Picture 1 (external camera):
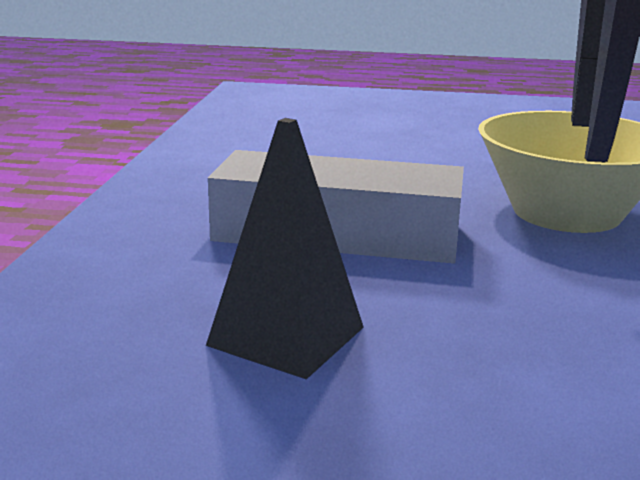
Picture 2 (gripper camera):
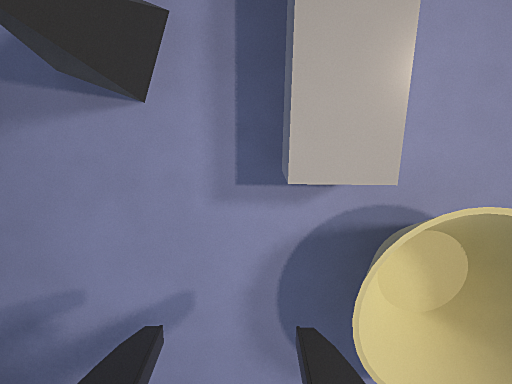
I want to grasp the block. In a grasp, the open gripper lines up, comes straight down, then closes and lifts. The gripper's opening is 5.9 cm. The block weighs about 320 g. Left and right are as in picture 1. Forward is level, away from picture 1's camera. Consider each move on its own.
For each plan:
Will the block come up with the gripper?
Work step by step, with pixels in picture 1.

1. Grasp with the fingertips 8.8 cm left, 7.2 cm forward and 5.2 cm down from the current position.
Open fingertips: (386, 206) and (396, 174)
Their height above the table: 3.3 cm
Way in: a finger hits the block at (390, 162).
Answer: No

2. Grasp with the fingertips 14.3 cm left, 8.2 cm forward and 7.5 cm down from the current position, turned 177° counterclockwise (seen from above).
Open fingertips: (287, 234) and (312, 201)
Their height above the table: 1.0 cm
Way in: a finger hits the block at (306, 156).
Answer: No
